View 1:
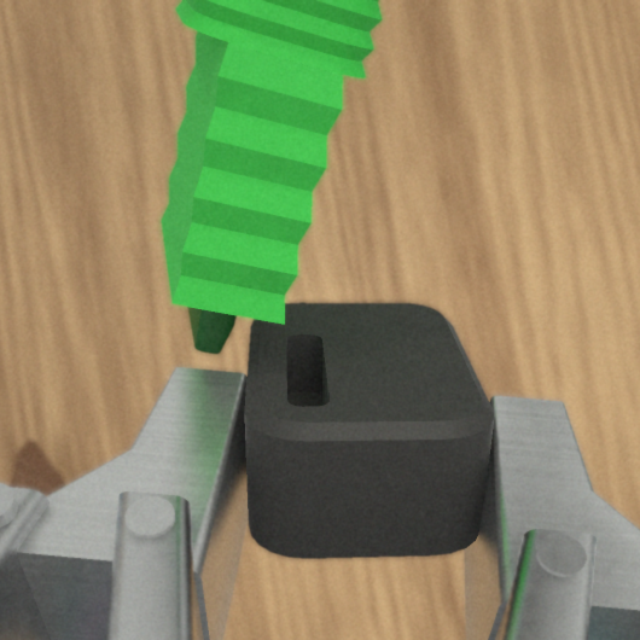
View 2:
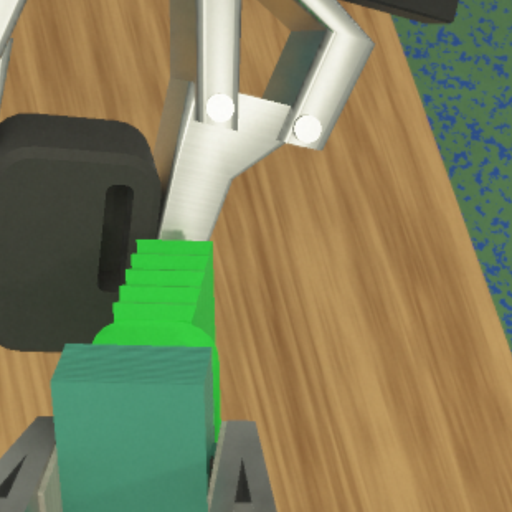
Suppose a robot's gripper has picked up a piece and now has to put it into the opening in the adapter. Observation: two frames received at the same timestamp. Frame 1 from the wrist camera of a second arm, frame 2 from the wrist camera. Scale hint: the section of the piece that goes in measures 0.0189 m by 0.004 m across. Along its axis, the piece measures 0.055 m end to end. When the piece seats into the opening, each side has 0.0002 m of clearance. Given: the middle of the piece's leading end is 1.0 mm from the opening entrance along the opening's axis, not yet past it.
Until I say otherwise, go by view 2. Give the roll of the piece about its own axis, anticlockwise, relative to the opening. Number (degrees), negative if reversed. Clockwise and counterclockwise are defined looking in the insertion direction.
9
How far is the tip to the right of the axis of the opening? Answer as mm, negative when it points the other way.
8.5
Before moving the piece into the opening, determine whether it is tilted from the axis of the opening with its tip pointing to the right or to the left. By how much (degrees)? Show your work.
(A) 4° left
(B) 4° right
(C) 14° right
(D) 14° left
Tip at [183, 298]
50 mm back along its center line: [139, 462]
If it were straight, that would be at [233, 467]
The difference has a component of 89.3 px to the left
At about 7.43 px/mm, that's 89.3 / 7.43 = 12.0 mm
Its back end leans asin(12.0 / 50) = 14° that way, so its tip points to the right
Final answer: C
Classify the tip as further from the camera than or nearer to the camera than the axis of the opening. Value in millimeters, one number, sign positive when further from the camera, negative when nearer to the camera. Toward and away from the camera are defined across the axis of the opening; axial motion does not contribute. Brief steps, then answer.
View 2: tip at [183, 298], opening at [115, 239]
View 1: tip at [203, 327], opening at [306, 367]
Let g be the gap along the axis, d the offset away from view 2's camera, and s the offset to the right in view 2
s ≈ 8.5 mm
In view 2 it looks 11.8 mm out along the axis: 0.44 g + 0.9 d - 0.04 s = 11.8
In view 1 it looks 4.7 mm out along the axis: 0.91 g + 0.39 d - 0.15 s = 4.7
Solving: g = 1.0 mm, d = 13.0 mm
Final answer: 13.0
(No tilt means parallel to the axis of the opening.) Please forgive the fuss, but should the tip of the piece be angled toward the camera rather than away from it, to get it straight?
Yes
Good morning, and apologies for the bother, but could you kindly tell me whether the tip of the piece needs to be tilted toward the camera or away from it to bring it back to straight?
Toward
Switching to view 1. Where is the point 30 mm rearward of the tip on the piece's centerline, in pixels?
[260, 70]
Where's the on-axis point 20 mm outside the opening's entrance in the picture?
[306, 189]
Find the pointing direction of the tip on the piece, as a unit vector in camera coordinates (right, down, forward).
[-0.28, 0.85, 0.44]
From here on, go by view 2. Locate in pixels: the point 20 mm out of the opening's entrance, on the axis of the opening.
[127, 297]
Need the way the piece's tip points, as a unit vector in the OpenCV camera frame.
[-0.02, -0.48, 0.88]
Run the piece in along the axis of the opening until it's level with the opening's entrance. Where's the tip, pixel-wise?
[183, 295]
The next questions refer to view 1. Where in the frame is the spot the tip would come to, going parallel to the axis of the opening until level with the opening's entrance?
[203, 335]
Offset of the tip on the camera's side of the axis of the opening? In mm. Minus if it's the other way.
-10.0
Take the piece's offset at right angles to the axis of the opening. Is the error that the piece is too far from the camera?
Yes
